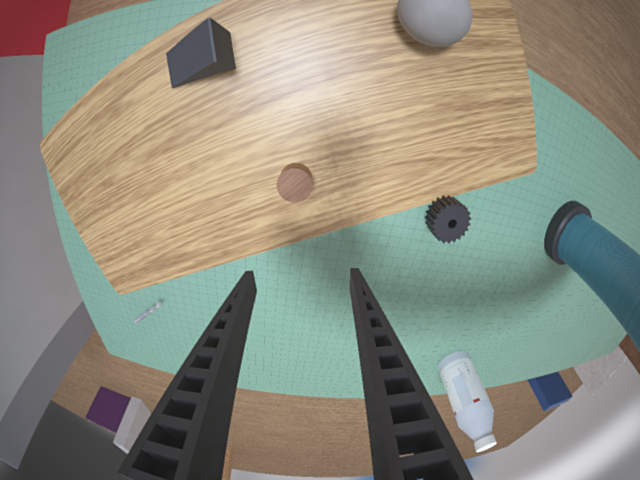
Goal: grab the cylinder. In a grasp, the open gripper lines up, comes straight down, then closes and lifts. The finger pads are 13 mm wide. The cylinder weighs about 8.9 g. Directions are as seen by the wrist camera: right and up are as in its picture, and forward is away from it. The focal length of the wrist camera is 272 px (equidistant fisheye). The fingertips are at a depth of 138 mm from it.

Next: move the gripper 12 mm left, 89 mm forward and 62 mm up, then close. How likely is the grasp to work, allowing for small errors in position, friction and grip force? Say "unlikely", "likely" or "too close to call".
likely

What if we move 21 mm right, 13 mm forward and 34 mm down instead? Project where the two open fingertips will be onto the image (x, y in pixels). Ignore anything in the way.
(297, 334) and (381, 330)

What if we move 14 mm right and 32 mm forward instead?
(288, 273) and (365, 271)

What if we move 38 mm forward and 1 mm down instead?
(268, 273) and (343, 271)

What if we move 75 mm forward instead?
(277, 266) and (339, 265)
